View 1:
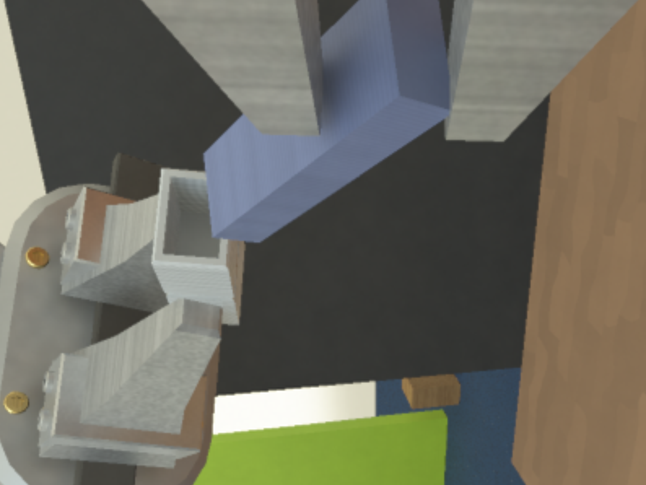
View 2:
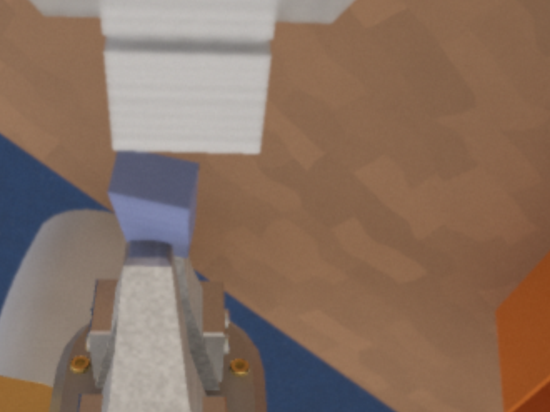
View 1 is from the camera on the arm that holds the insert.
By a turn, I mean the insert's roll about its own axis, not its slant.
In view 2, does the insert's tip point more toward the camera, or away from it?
Toward
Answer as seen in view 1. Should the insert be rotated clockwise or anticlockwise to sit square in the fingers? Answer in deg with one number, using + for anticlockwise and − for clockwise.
-11
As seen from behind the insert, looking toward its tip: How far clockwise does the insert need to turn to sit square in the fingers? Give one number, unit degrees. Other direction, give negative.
11
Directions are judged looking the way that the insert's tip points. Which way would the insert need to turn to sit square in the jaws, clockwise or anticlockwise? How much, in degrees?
11° clockwise
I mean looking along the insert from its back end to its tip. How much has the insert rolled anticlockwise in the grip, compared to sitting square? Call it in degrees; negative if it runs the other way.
11
